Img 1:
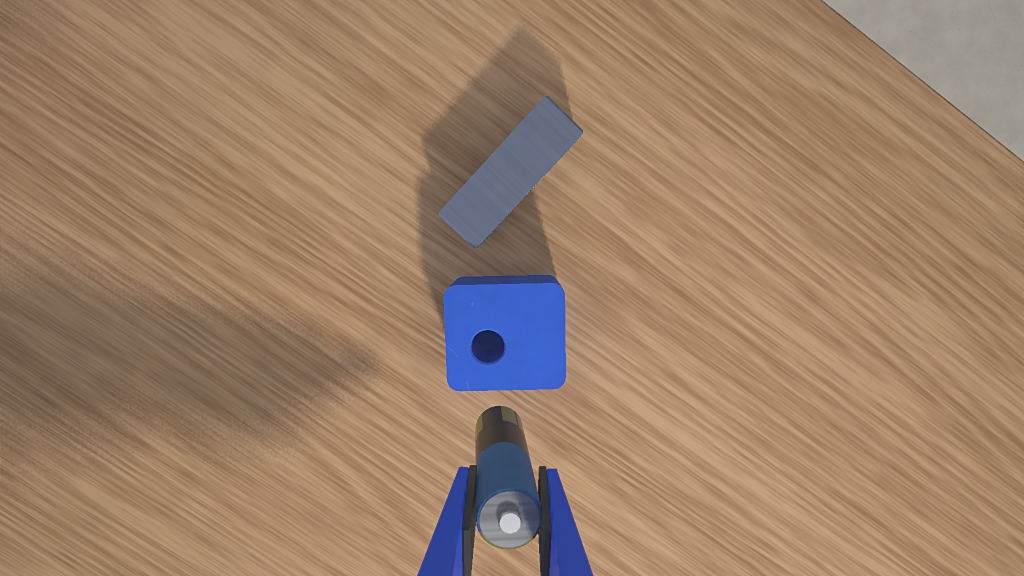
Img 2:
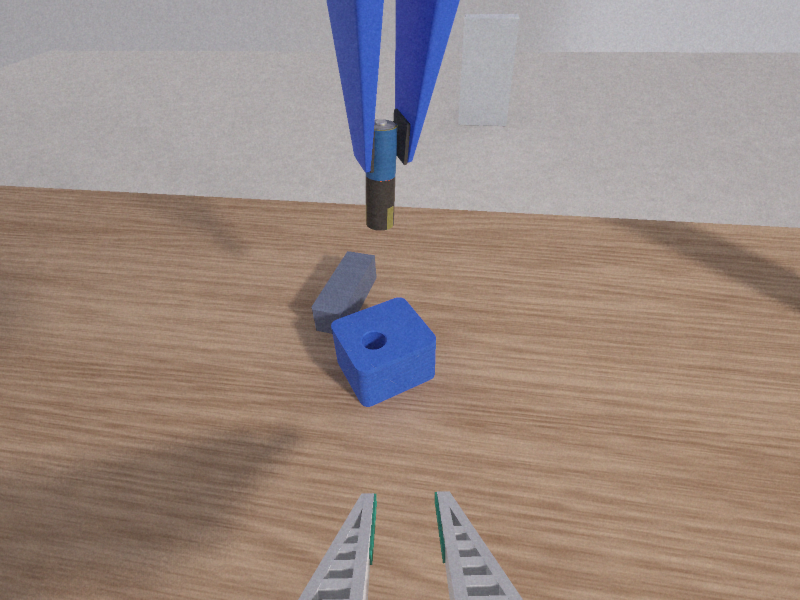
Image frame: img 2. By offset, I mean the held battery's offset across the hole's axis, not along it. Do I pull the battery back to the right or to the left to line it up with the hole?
left
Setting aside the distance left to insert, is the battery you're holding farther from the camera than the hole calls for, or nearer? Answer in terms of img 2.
Nearer
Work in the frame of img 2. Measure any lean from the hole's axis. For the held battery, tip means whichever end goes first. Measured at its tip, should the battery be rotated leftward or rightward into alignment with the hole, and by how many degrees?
Rightward, 4.1°
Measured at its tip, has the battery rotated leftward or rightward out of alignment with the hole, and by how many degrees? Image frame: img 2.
Leftward, 4.1°
